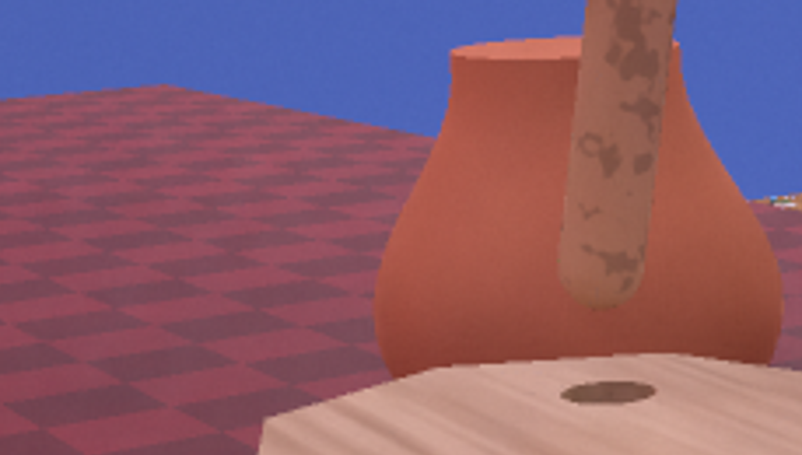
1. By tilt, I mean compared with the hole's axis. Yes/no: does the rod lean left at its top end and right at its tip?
no
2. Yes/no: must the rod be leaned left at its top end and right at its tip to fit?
yes
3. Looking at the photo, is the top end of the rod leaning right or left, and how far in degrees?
Right, 10°
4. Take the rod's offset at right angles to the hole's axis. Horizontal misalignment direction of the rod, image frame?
left
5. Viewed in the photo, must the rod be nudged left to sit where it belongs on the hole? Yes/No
No
